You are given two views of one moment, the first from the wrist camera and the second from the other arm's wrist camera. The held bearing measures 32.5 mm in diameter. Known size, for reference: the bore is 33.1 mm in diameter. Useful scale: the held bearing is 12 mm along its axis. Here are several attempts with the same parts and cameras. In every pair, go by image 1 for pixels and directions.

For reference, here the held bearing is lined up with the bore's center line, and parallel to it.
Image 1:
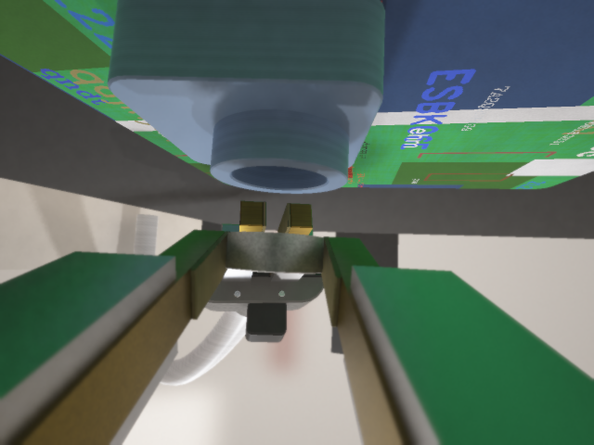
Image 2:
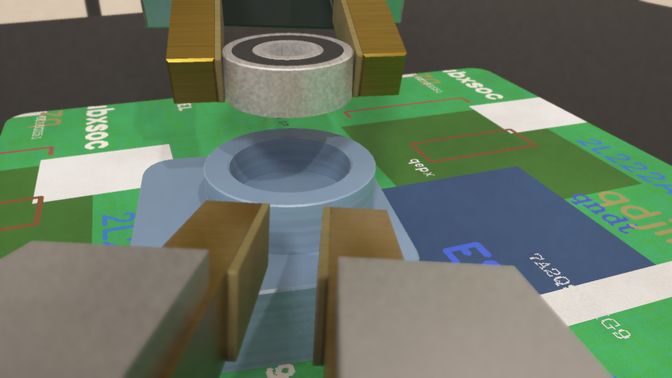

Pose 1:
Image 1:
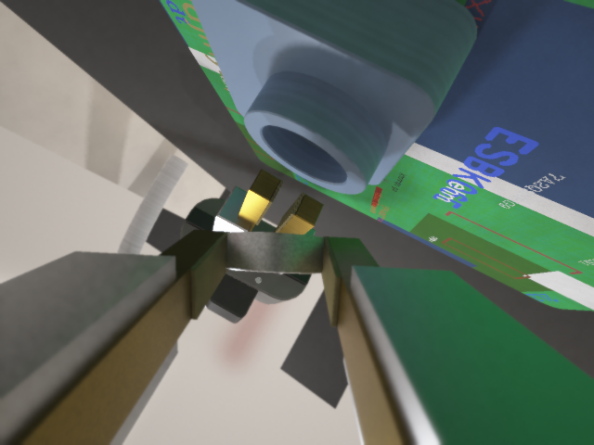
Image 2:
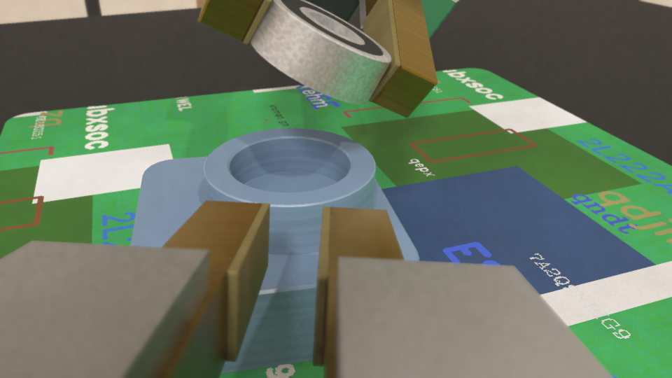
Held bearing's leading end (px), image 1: (276, 235)
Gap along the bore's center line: 27 mm

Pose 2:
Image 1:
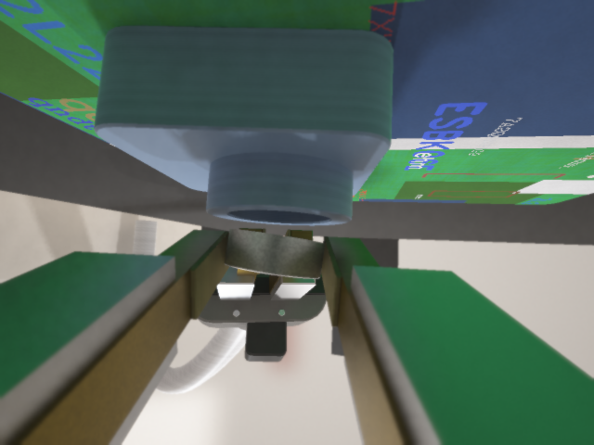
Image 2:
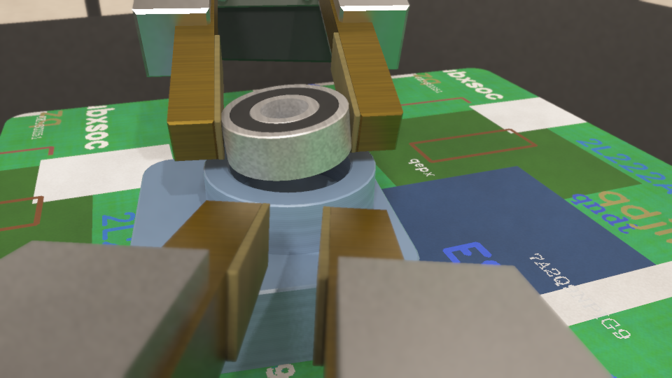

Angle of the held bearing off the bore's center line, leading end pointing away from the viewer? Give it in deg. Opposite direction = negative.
-2
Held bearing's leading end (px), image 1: (277, 236)
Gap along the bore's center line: 6 mm

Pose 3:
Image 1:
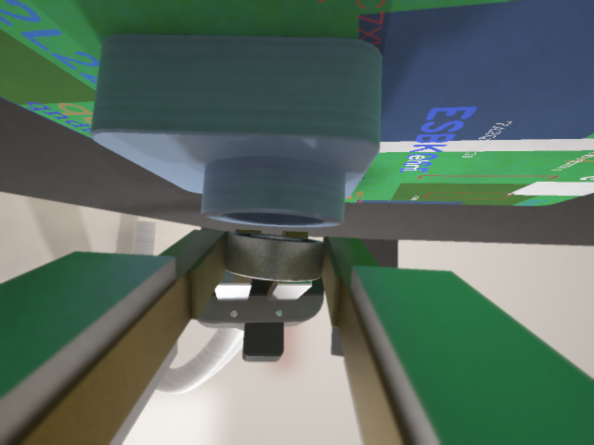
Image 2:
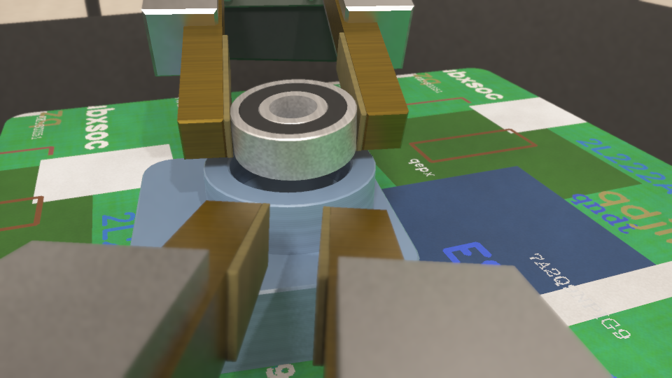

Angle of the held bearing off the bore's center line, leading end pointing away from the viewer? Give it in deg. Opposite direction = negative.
-7
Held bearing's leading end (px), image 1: (276, 237)
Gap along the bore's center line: 6 mm

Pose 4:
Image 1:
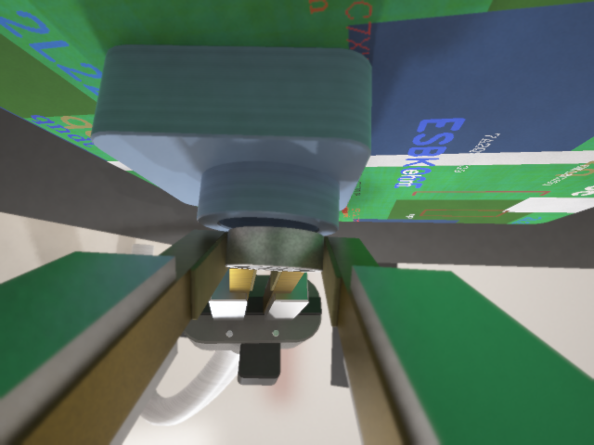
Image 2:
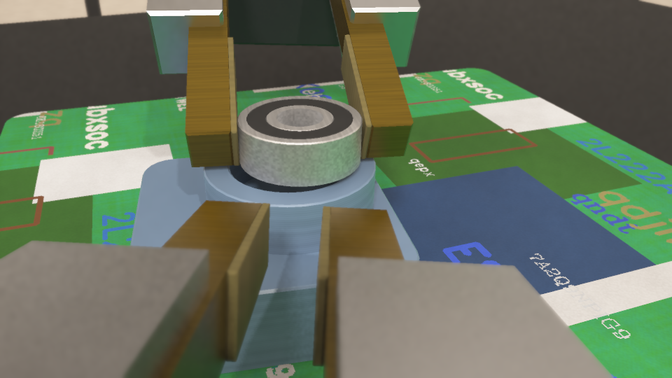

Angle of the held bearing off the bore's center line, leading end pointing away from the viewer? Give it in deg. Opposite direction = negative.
0
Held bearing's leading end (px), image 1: (276, 235)
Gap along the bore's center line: 2 mm
